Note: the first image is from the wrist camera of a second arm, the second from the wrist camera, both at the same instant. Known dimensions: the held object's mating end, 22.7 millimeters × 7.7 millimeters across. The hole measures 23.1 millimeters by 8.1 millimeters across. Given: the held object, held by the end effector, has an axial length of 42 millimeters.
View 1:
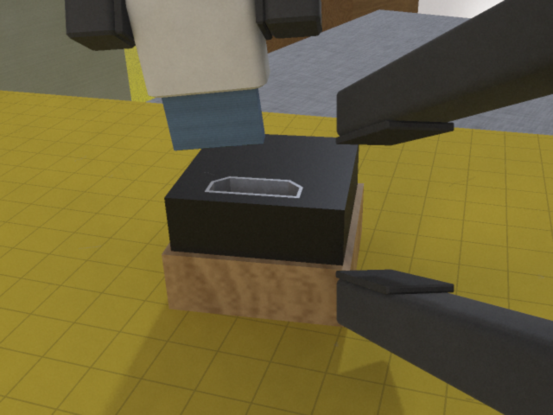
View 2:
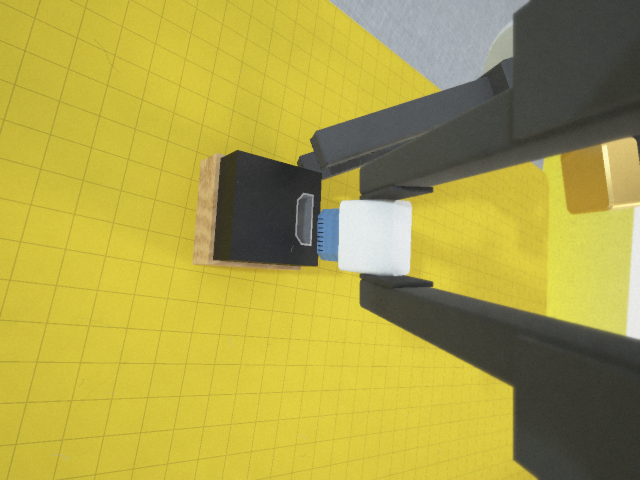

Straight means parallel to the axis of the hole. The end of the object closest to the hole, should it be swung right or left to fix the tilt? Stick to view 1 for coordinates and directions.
It should be swung left.
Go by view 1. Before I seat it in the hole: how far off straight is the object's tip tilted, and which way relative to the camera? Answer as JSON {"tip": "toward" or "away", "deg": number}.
{"tip": "away", "deg": 2}
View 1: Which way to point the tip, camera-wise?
Toward the camera.
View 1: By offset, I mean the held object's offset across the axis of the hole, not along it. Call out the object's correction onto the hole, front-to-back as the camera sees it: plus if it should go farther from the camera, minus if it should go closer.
-1 mm
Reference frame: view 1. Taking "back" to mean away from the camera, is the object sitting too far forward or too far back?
too far back
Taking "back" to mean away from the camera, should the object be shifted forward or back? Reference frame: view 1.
forward
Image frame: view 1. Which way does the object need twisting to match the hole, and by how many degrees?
Clockwise, 6°
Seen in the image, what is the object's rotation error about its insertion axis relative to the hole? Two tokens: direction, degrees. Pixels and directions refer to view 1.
anticlockwise 6
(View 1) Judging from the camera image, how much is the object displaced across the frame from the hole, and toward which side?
8 mm toward the left
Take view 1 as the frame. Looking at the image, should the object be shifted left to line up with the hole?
No
